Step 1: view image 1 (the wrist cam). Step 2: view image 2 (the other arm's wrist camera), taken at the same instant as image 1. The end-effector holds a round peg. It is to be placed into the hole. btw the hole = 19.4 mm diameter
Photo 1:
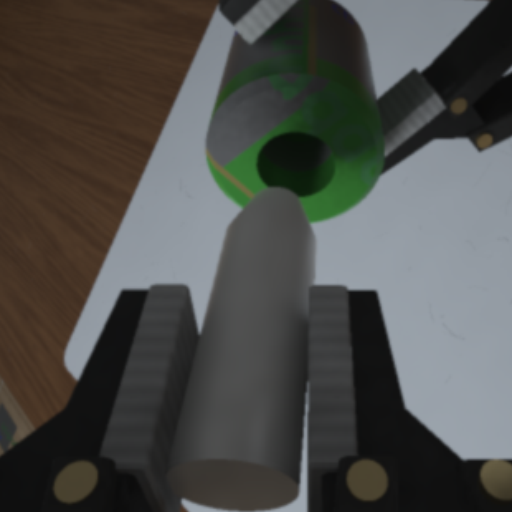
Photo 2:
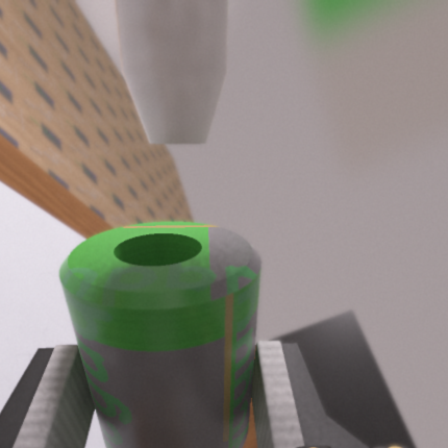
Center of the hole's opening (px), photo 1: (296, 166)

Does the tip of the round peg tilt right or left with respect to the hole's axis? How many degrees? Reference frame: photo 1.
Right, 3 degrees

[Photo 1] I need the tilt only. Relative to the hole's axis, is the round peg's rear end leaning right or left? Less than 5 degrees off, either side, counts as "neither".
neither
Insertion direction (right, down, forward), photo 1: [-0.02, -0.67, 0.74]
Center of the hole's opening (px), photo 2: (158, 247)

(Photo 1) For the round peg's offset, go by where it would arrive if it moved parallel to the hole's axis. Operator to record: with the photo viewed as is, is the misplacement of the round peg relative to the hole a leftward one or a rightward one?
Leftward

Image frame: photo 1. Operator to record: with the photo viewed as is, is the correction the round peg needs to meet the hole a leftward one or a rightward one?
Rightward

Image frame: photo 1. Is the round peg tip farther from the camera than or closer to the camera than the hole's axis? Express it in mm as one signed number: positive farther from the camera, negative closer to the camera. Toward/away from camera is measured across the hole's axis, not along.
-4.2
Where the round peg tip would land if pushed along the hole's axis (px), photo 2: (183, 248)
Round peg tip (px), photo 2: (178, 143)

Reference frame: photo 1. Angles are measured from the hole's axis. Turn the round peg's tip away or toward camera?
away

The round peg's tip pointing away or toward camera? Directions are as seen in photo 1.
toward
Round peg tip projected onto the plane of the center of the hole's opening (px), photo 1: (281, 150)
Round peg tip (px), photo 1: (276, 206)
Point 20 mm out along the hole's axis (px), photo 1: (293, 220)
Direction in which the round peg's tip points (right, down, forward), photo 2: [0.00, 0.88, 0.48]
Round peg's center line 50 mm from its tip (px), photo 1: (240, 439)
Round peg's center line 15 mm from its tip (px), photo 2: (174, 43)
